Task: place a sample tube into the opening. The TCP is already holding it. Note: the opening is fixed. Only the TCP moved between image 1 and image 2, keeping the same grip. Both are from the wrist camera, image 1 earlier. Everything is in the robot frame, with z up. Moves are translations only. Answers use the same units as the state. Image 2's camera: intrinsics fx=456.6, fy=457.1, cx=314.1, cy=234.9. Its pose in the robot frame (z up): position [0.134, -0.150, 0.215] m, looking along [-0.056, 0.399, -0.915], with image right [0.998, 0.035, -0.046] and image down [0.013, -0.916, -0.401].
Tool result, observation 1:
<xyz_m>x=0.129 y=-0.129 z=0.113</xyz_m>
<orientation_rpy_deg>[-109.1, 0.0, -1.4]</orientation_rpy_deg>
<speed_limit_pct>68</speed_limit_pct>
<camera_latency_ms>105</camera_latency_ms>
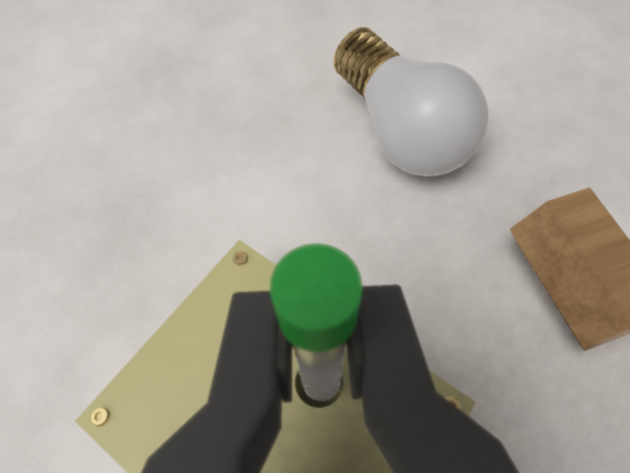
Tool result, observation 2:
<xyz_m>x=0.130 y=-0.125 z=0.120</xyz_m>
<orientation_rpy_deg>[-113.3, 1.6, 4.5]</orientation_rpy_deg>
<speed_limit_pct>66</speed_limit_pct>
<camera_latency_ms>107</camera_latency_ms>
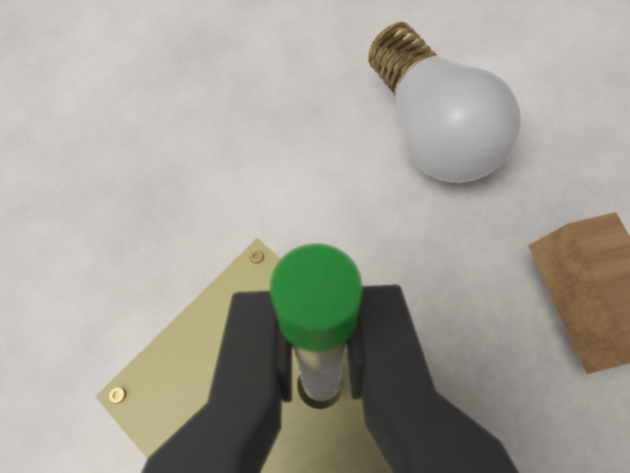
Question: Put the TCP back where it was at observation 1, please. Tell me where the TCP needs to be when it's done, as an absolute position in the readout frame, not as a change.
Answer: x=0.129 y=-0.129 z=0.113

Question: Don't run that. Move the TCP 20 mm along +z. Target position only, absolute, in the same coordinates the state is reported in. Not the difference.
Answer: x=0.130 y=-0.125 z=0.140
